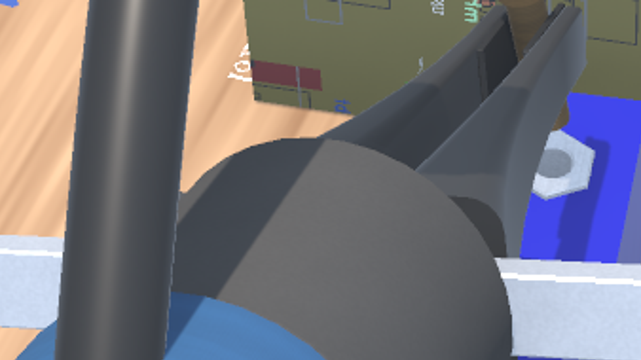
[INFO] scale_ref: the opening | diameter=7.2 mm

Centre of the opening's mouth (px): (552, 161)
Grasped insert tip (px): (551, 119)
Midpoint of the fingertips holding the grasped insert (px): (542, 32)
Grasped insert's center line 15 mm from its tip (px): (536, 54)
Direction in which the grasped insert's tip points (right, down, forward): [0.16, 0.67, 0.73]
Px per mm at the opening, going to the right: 5.5
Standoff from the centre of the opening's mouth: 12 mm
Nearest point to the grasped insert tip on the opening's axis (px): (552, 115)
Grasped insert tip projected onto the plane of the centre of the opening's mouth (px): (551, 164)

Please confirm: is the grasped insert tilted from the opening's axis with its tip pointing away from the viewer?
No

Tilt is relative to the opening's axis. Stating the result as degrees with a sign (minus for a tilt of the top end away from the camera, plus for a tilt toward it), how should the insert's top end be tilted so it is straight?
+7°

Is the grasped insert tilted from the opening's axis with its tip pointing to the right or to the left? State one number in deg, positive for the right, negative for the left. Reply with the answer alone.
+10

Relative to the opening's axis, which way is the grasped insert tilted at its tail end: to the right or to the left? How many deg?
Left, 10 deg
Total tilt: 12 deg
